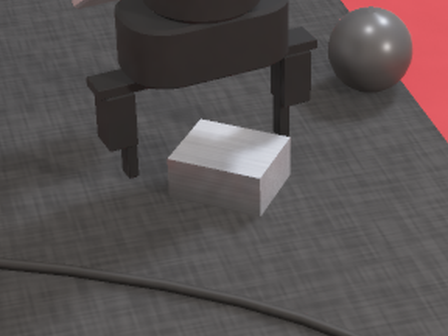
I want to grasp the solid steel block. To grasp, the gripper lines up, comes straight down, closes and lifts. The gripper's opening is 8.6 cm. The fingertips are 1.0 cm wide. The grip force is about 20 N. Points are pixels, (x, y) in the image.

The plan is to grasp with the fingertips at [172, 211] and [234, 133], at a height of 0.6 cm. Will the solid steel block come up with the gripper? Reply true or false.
true
